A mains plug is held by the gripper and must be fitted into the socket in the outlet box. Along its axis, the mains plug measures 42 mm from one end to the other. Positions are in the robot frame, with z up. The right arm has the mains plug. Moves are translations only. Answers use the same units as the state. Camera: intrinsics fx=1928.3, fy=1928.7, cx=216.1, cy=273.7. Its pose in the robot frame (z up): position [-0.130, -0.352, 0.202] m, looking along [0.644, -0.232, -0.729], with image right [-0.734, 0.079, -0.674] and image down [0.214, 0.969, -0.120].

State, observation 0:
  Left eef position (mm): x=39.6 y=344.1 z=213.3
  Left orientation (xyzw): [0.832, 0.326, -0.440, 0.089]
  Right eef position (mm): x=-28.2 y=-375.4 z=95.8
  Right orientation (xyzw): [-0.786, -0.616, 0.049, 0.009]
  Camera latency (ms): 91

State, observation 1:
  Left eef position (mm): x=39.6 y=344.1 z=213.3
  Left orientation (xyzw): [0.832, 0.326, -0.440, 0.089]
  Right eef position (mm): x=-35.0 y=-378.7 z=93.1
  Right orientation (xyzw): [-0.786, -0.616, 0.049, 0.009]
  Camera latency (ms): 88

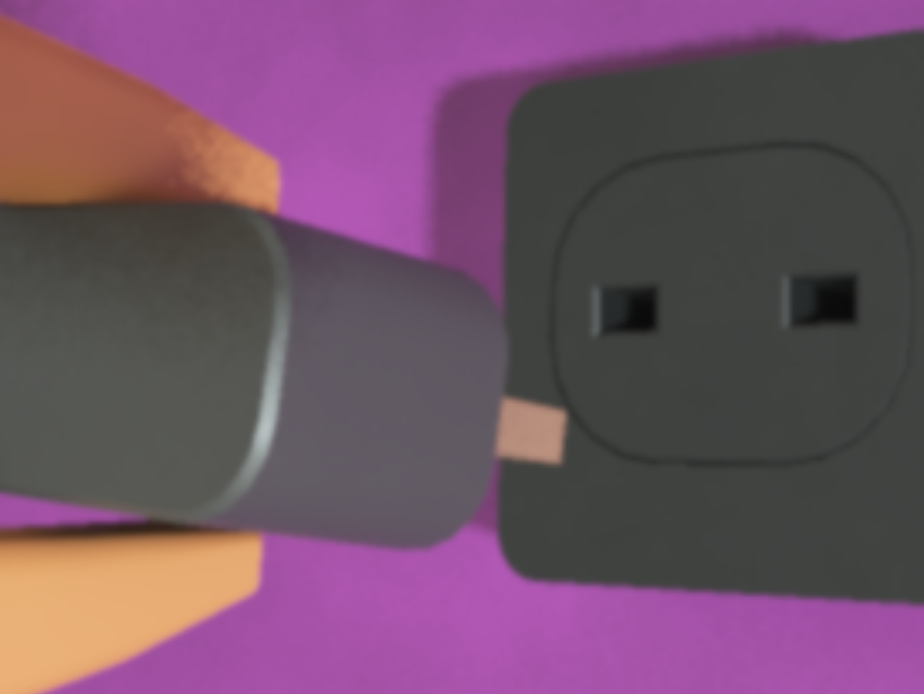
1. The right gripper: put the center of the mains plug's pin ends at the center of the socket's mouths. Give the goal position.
x=-37.6 y=-393.9 z=42.8
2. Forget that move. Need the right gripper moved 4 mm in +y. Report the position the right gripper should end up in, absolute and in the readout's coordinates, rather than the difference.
x=-35.0 y=-374.7 z=93.1
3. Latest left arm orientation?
[0.832, 0.326, -0.440, 0.089]
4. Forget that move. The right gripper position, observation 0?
x=-28.2 y=-375.4 z=95.8
